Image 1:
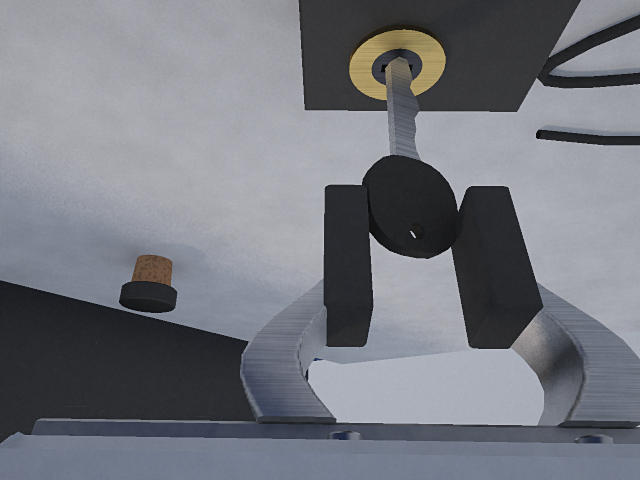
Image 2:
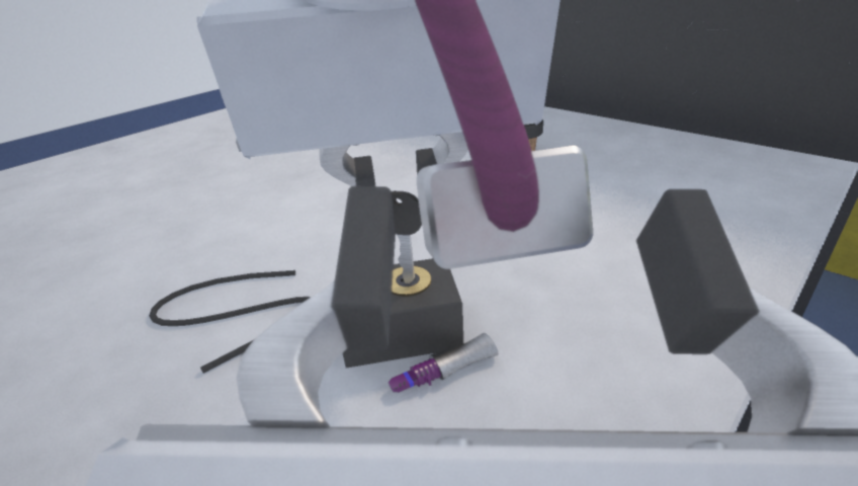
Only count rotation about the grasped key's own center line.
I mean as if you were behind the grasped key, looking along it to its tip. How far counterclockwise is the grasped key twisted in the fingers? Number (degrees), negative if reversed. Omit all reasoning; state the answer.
-24.3

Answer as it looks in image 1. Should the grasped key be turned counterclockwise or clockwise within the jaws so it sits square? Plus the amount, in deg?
Counterclockwise, 24.3 degrees

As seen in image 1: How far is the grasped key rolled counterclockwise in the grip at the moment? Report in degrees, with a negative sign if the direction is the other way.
-24.3

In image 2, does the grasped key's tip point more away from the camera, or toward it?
Away

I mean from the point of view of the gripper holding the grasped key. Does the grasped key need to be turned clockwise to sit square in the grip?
No
